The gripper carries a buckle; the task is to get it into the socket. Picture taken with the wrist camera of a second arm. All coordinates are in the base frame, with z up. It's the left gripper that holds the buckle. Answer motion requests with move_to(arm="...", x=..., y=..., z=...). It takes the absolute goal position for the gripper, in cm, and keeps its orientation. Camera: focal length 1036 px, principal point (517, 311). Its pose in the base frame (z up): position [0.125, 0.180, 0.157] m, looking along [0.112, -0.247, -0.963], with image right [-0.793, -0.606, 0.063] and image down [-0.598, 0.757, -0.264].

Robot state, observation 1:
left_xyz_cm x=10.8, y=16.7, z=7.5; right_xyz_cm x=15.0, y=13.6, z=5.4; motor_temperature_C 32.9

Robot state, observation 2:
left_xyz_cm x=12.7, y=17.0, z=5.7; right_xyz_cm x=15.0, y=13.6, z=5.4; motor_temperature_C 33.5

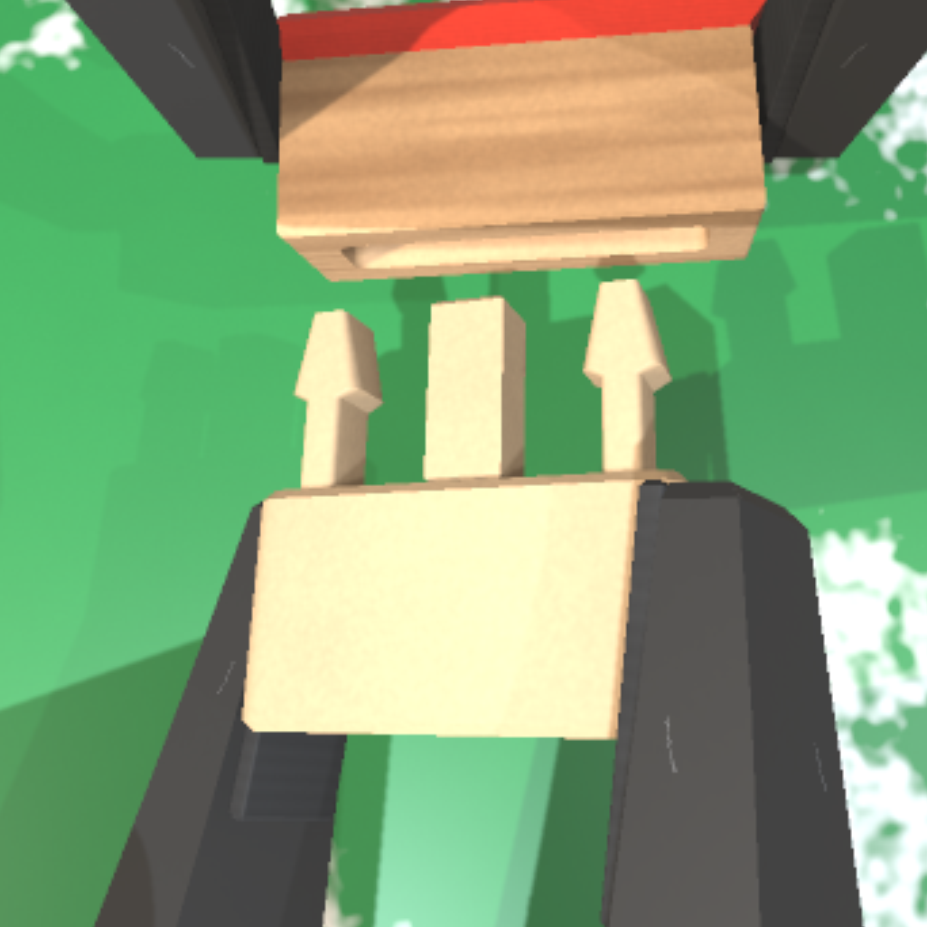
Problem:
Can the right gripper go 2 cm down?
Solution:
move_to(arm="right", x=15.0, y=13.6, z=3.4)
